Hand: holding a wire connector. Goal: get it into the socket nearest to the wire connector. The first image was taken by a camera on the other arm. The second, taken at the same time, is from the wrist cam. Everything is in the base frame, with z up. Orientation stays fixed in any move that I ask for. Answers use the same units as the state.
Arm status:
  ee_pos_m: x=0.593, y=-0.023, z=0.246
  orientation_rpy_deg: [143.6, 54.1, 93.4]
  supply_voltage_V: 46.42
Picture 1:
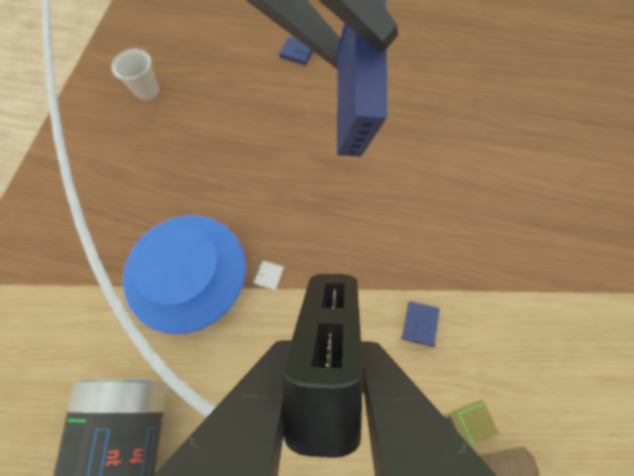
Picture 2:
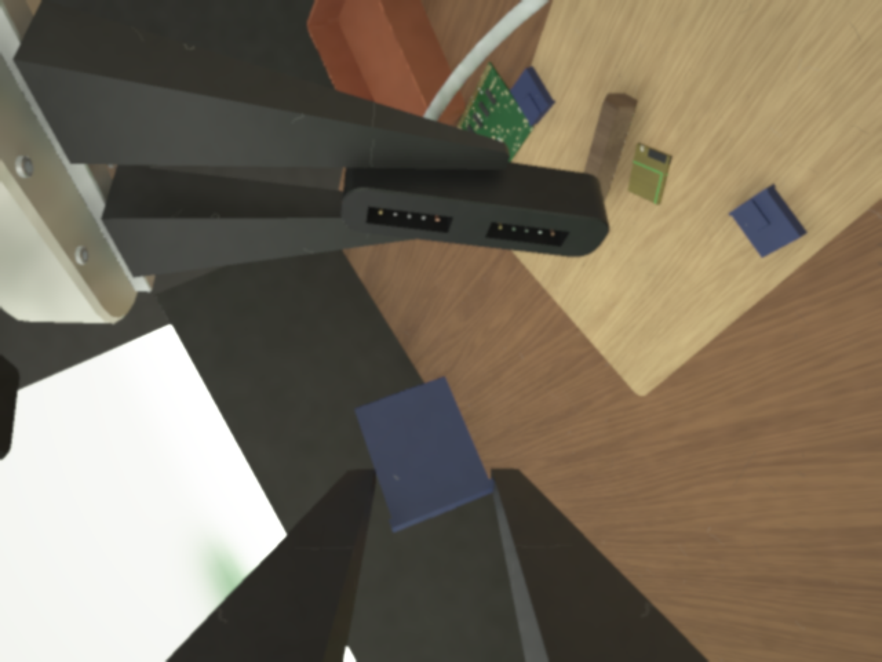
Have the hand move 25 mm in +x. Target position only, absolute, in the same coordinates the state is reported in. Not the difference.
x=0.618, y=-0.023, z=0.246
